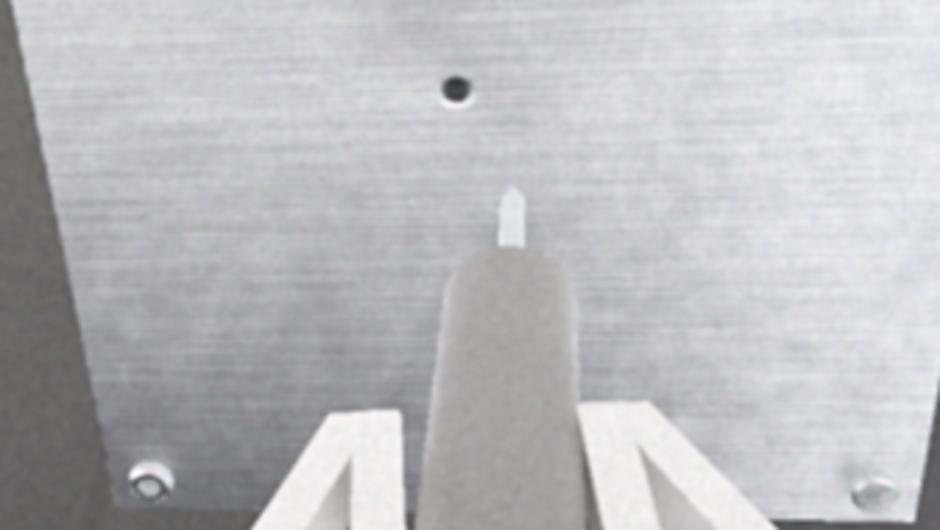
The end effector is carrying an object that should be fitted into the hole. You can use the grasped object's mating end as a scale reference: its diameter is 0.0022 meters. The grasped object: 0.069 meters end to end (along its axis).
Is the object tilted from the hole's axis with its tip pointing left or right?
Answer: right

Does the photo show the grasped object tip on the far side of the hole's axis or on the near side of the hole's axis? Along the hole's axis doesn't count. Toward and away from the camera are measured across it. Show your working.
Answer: Tip at (513, 189), hole at (456, 92)
Gap along the axis ≈ 8.3 mm
Pushed straight in, it lands at (512, 146)
Its miss has a component of 54.3 px to the far side
Scale that way ≈ 8.53 px/mm
Offset = 54.3 / 8.53 = 6.4 mm
Final answer: far side

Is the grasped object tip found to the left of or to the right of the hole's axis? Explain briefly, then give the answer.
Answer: Tip at (513, 189), hole at (456, 92)
Gap along the axis ≈ 8.3 mm
Pushed straight in, it lands at (512, 146)
Its miss has a component of 56.9 px right
Scale that way ≈ 9.87 px/mm
Offset = 56.9 / 9.87 = 5.8 mm
Final answer: right

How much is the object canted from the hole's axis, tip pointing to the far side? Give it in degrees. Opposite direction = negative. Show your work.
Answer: If it were straight, the object would be seen about 32° from end-on
It's seen about 23° from end-on
Its tail end leans 32 - 23 = 9° to the near side, so its tip points to the far side
Final answer: +9
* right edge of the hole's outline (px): (471, 92)
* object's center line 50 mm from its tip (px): (502, 481)
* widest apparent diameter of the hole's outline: 31 px
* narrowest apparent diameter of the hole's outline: 27 px
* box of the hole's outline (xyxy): [441, 79, 471, 105]
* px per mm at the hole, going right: 9.9
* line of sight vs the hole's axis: 28°
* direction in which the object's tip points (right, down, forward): [0.16, -0.40, 0.90]
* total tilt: 9°
